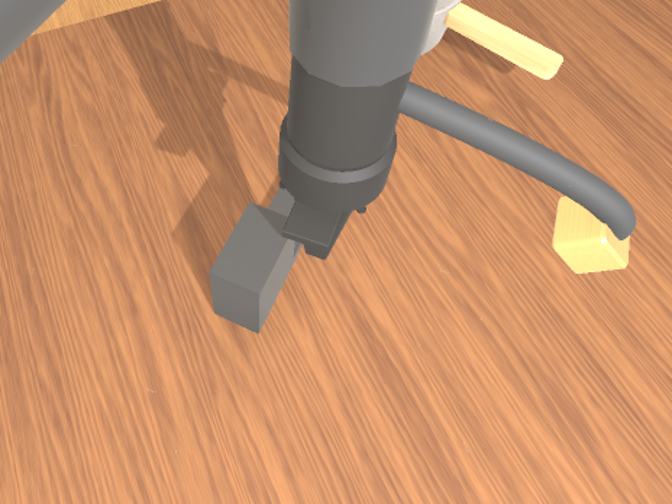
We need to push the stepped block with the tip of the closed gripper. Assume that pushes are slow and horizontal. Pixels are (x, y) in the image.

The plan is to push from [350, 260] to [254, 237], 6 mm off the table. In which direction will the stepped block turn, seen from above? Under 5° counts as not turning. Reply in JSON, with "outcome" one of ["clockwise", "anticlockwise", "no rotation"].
{"outcome": "anticlockwise"}
